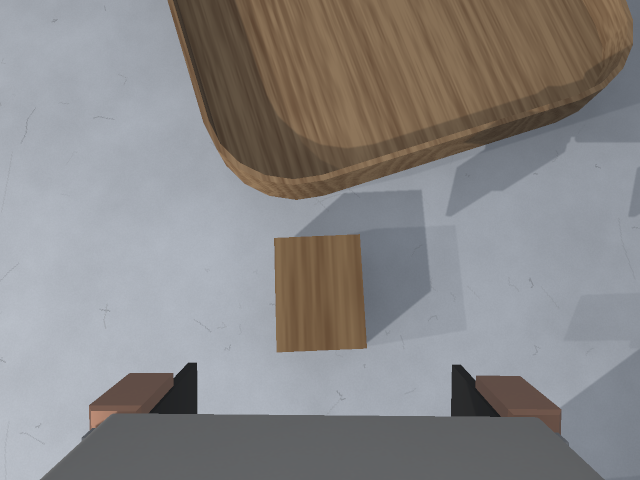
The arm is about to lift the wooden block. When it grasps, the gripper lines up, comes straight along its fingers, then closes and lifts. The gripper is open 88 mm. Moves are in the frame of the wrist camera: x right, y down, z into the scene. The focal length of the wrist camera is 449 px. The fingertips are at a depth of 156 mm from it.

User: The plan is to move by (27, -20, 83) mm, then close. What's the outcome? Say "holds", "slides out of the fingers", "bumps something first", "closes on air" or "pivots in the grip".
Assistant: bumps something first
